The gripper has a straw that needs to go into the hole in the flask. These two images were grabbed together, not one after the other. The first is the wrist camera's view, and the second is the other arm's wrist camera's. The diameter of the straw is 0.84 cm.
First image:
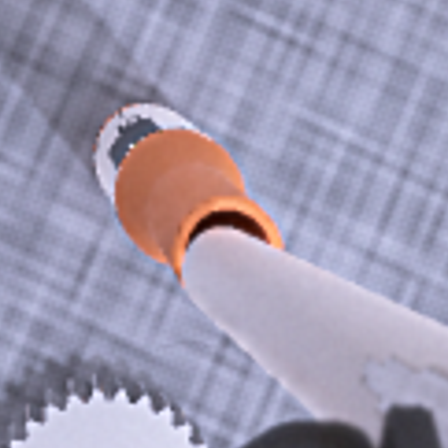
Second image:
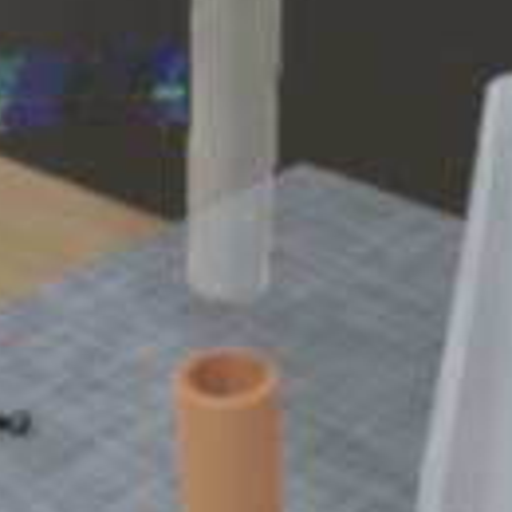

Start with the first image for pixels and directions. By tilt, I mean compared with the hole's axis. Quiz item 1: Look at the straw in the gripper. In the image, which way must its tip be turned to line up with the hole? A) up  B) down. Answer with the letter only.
A
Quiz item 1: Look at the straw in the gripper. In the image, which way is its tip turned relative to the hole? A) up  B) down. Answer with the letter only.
B
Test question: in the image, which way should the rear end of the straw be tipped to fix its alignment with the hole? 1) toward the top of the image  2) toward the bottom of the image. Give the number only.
2
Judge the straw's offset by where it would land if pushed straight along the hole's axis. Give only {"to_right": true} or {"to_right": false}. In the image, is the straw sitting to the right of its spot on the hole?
{"to_right": false}
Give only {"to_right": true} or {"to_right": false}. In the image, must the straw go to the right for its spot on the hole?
{"to_right": true}
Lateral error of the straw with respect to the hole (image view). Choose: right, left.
Left
